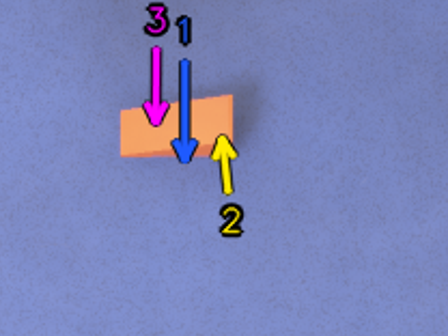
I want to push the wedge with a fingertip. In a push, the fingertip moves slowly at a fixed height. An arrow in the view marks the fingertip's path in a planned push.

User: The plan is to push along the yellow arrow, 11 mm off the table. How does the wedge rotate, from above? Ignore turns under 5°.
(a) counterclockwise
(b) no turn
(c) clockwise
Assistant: a
